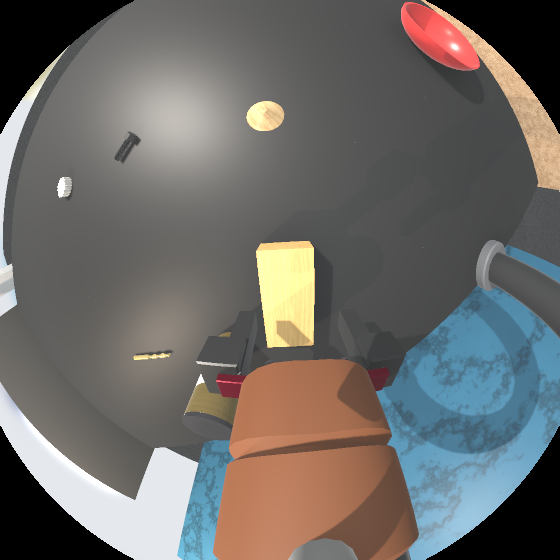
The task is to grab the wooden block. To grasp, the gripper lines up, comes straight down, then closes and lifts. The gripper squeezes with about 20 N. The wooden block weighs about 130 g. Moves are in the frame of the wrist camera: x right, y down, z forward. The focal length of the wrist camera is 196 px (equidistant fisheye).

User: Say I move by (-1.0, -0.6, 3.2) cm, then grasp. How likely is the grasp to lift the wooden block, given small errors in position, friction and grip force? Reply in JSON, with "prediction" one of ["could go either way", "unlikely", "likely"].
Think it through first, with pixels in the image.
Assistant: Open fingertips: (250, 306) and (319, 306)
Their height above the table: 4.1 cm
Way in: clear.
Between the pads: nothing. They close 0.5 cm short of it.
Answer: {"prediction": "unlikely"}
